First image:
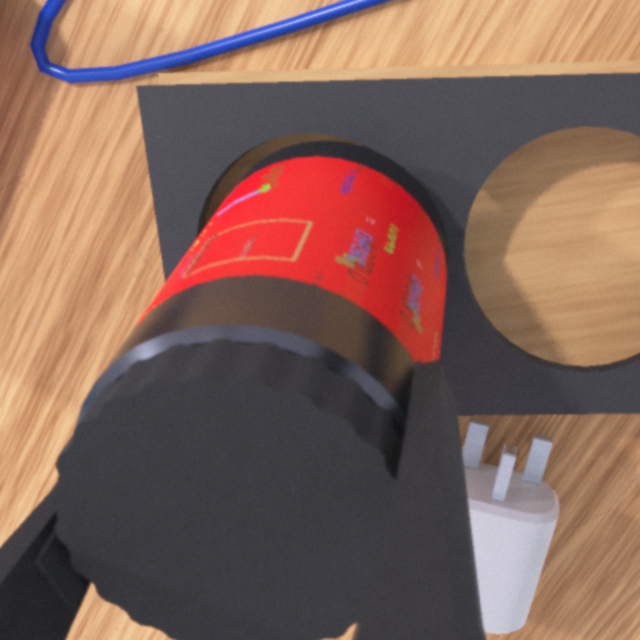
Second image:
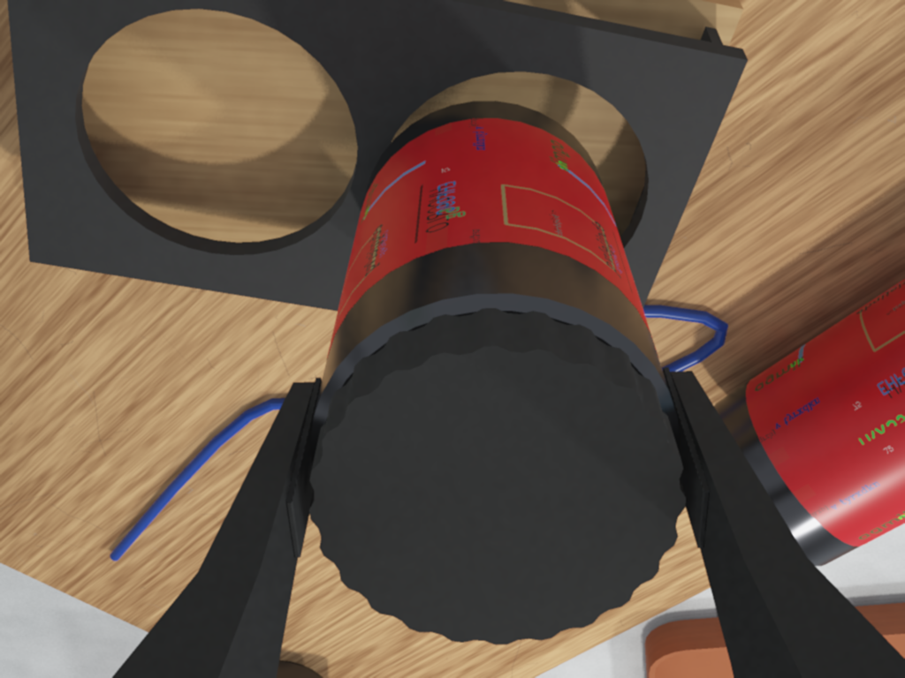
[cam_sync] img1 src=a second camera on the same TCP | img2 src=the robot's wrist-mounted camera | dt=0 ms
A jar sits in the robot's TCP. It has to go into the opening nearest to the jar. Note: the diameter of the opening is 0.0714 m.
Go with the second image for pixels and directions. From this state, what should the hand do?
Swing the jar's tail end 12° farther from the camera, pivoting on its leading end. Shift the jar 7.8 mm right. Then push it straight in.
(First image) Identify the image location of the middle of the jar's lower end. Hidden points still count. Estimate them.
(336, 249)
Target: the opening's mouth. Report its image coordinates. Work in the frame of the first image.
(318, 259)
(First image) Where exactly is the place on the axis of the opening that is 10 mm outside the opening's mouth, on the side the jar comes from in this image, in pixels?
(310, 267)
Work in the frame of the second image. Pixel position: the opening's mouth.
(513, 195)
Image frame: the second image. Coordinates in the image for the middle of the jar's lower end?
(484, 217)
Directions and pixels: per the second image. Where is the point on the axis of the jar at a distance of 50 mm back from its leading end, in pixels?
(488, 304)
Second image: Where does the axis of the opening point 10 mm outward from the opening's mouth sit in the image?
(514, 217)
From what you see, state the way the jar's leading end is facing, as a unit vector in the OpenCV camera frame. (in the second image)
[0.01, -0.49, 0.87]
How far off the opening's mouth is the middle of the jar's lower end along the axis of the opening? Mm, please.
6.2 mm
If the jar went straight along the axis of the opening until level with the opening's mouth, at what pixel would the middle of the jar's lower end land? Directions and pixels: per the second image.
(484, 203)
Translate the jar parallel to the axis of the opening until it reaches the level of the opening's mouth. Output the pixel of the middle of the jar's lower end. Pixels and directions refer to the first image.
(340, 245)
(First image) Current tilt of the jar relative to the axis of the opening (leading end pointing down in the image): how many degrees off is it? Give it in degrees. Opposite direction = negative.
-11
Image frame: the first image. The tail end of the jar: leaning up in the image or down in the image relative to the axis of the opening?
Down
